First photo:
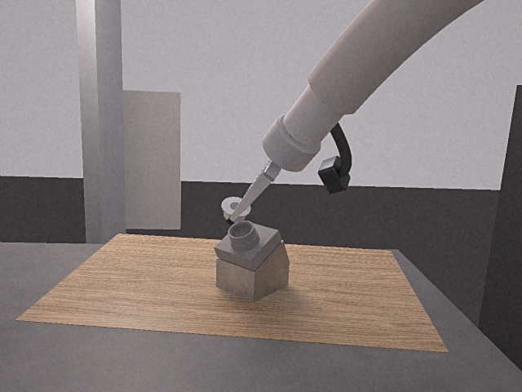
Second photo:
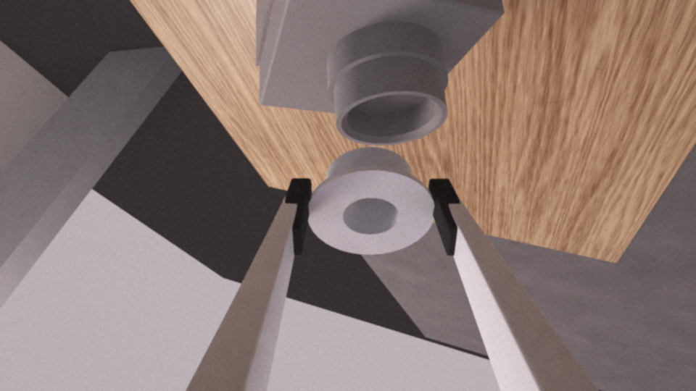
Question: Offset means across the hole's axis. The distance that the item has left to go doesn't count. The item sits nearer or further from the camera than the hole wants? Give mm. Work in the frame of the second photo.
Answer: Further, 7 mm.
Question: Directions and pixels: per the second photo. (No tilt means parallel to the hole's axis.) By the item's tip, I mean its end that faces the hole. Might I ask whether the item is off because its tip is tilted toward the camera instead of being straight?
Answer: No
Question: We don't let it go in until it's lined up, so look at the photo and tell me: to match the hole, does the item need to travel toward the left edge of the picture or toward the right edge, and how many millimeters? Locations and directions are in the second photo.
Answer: Toward the right edge, 10 mm
